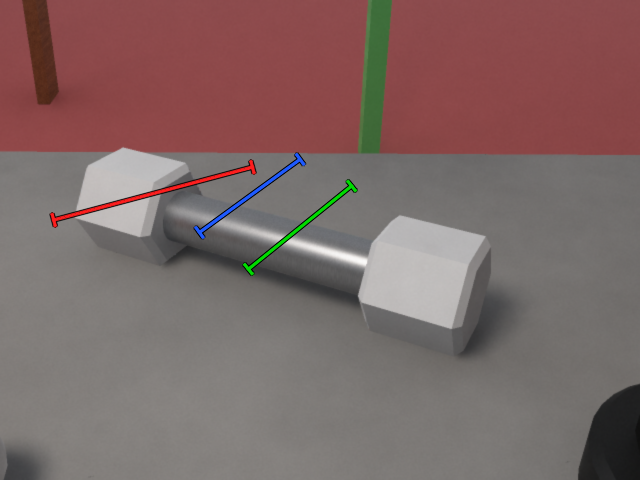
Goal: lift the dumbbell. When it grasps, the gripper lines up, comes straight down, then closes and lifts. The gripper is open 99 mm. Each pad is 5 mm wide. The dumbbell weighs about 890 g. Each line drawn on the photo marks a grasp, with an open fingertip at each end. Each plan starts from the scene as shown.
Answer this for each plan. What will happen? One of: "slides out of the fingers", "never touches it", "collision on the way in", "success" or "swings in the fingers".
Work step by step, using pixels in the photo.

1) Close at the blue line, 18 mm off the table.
Open fingertips: (199, 232) and (300, 159)
Way in: a finger hits the dumbbell at (193, 203).
Answer: collision on the way in

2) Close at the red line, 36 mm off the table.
Open fingertips: (53, 219) and (252, 167)
Way in: clear.
The fingers overlap it by 7 mm from their tips.
They meet a corner or a slope.
That's too steep for friction to hold.
Answer: slides out of the fingers
